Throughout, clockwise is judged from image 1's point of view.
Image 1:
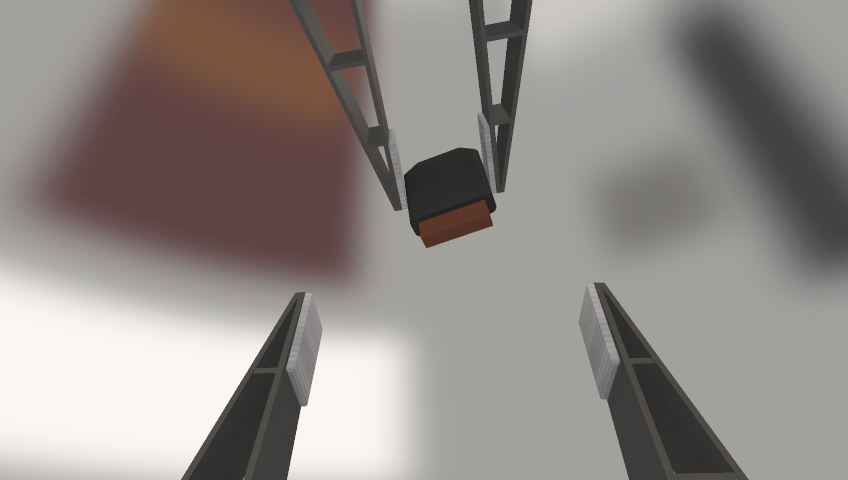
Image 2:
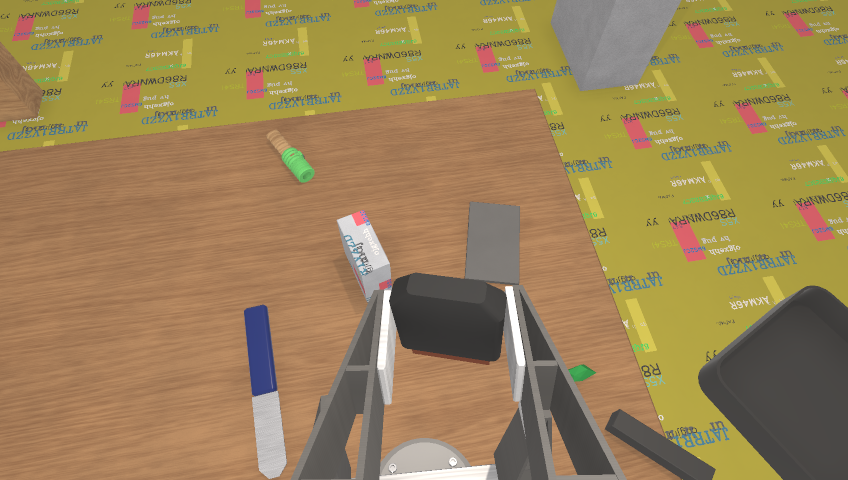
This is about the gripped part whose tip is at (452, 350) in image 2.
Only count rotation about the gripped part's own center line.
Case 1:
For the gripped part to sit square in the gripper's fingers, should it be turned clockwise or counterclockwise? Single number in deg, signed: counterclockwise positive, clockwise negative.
-11
